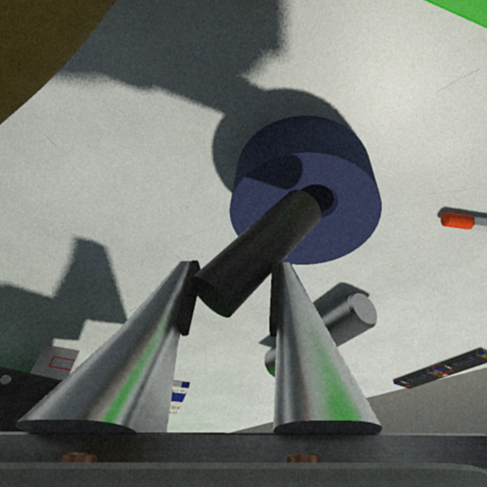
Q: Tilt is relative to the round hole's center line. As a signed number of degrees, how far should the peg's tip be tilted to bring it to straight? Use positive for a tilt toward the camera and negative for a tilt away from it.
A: +6°
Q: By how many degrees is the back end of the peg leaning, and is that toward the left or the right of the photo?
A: 34°, toward the left.
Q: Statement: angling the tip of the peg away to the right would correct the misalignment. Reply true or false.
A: false
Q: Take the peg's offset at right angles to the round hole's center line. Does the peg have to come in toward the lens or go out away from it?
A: out
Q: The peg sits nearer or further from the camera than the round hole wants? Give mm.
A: Nearer, 8.9 mm.
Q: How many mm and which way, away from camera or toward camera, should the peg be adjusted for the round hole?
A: 8.9 mm away from the camera.
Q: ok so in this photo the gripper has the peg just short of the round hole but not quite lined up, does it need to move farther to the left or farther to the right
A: farther to the right
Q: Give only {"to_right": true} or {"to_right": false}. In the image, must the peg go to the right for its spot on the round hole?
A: {"to_right": true}
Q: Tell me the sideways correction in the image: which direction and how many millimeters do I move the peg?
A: Right, 4.5 mm
